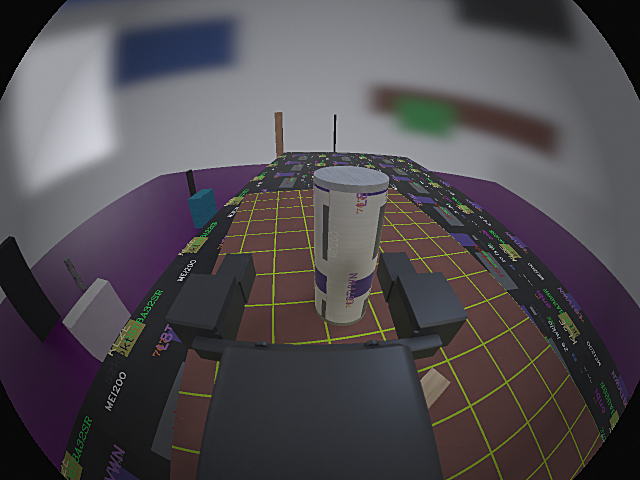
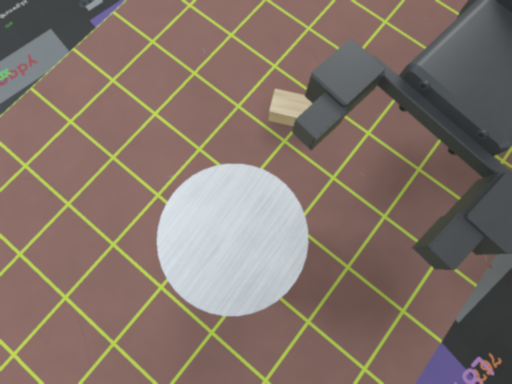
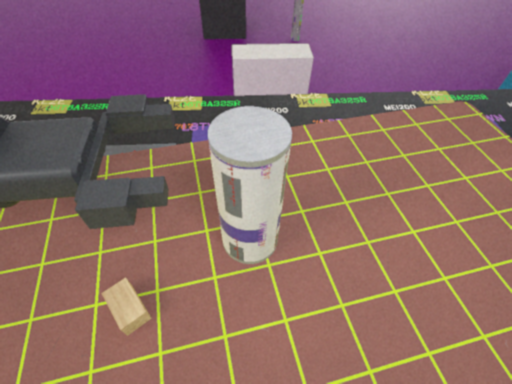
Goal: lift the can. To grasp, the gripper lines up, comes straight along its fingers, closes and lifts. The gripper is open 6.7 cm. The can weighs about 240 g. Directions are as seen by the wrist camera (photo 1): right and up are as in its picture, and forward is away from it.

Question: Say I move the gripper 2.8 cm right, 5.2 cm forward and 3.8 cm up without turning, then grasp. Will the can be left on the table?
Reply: No.
